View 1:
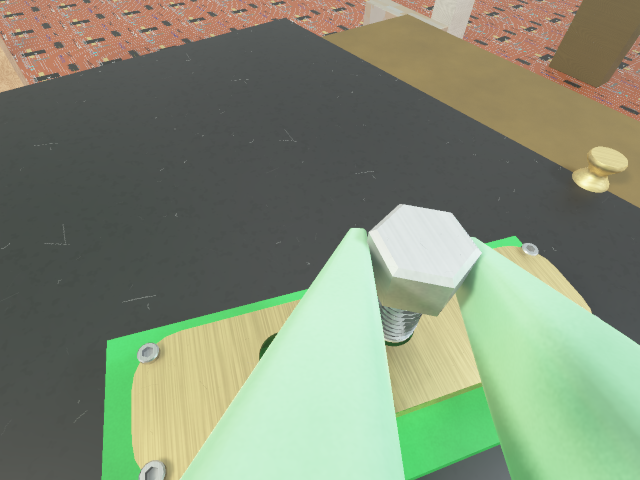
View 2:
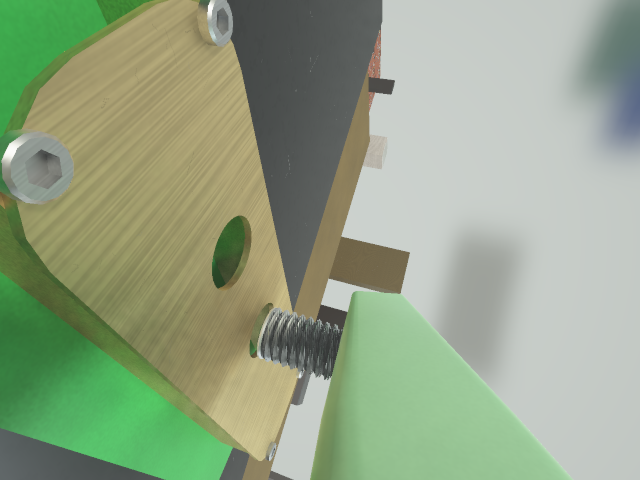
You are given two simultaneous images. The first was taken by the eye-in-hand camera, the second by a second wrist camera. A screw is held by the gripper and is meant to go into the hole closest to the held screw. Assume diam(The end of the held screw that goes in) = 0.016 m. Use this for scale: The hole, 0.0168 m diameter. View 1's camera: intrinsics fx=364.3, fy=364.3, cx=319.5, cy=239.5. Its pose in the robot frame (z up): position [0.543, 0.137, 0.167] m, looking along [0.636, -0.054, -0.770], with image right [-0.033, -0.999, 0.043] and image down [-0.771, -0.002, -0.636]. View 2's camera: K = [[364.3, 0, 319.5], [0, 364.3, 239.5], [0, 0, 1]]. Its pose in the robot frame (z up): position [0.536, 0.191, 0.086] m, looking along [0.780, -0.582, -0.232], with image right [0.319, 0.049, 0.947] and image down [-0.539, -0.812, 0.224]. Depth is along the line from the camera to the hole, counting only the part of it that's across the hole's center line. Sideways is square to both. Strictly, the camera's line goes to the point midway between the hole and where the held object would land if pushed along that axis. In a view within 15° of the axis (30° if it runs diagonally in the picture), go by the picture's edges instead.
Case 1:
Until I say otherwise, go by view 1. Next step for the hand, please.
It's lined up and straight, so slide it straight in.
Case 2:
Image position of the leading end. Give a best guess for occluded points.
(391, 322)
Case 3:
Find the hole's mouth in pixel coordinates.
(390, 323)
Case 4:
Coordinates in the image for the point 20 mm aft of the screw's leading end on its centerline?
(404, 291)
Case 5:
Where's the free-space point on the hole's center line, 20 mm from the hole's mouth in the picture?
(402, 294)
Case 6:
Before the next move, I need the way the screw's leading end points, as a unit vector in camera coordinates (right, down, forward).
[-0.04, 0.64, 0.77]
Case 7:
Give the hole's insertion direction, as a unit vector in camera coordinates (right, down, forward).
[-0.04, 0.64, 0.77]
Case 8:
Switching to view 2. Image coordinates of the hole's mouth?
(262, 330)
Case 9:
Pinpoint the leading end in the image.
(267, 332)
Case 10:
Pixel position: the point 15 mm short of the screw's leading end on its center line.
(314, 346)
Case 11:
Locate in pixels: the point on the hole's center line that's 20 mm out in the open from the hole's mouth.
(326, 349)
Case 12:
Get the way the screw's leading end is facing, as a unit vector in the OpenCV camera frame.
[-0.95, -0.22, 0.23]
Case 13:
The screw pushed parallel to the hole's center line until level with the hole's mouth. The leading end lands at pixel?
(262, 330)
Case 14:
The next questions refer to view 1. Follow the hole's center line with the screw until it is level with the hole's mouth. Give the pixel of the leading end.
(390, 324)
